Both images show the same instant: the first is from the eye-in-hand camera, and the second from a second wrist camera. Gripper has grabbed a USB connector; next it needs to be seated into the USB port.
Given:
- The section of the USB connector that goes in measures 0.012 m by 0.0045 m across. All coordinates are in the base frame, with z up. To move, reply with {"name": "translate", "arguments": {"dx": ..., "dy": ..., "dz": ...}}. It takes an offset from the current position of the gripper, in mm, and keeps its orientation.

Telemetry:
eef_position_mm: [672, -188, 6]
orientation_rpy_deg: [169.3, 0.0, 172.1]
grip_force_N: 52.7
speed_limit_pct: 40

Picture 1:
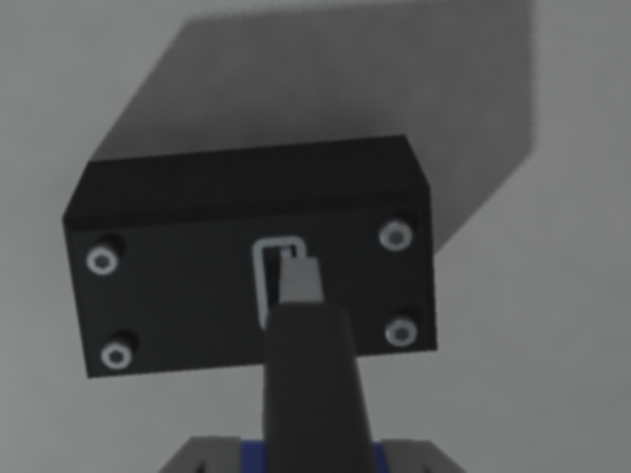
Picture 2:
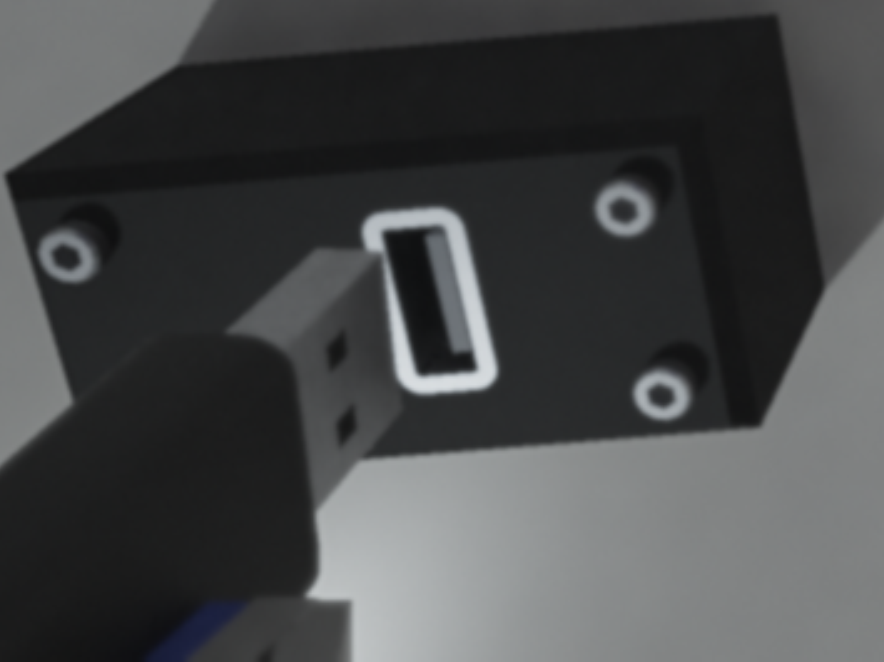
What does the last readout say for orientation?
[169.3, 0.0, 172.1]
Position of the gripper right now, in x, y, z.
[672, -188, 6]
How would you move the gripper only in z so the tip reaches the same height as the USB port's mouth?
{"name": "translate", "arguments": {"dx": 0, "dy": 0, "dz": -10}}
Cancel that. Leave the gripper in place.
{"name": "translate", "arguments": {"dx": 0, "dy": 0, "dz": 0}}
